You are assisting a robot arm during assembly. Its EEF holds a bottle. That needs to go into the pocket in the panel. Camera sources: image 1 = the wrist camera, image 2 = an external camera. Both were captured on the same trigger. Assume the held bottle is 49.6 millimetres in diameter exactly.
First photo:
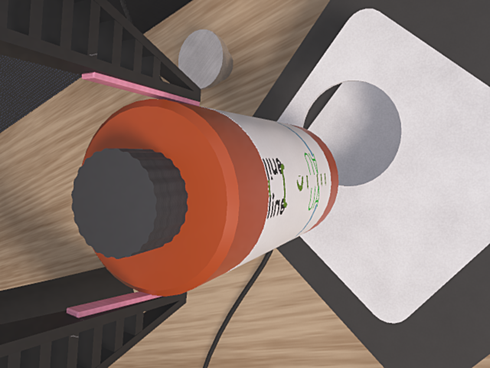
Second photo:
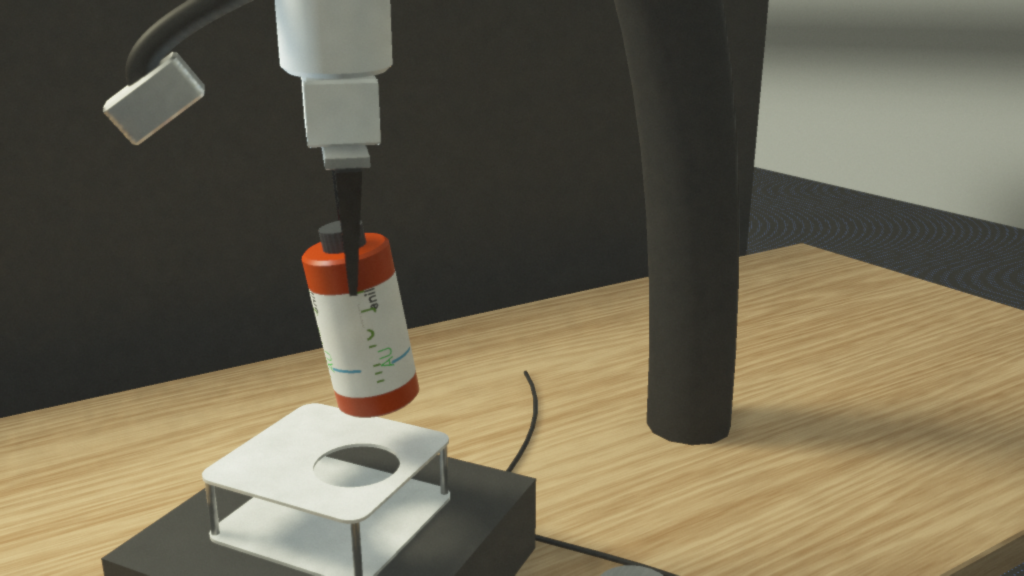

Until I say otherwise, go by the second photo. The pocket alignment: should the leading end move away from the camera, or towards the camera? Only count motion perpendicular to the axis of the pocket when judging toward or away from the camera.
towards
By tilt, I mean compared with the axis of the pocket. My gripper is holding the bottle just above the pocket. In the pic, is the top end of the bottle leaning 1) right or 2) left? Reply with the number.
2
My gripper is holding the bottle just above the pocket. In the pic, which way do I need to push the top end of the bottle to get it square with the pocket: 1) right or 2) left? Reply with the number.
1
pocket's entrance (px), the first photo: [347, 133]
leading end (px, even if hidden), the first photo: [284, 180]
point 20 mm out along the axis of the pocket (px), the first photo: [330, 131]
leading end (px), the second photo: [379, 398]
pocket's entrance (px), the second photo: [356, 464]
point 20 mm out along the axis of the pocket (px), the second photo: [355, 433]
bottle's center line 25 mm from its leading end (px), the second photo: [371, 361]
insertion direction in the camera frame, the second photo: [0.00, 0.94, 0.33]
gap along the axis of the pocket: 30 mm
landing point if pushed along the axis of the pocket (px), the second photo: [381, 443]
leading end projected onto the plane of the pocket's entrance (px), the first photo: [314, 178]
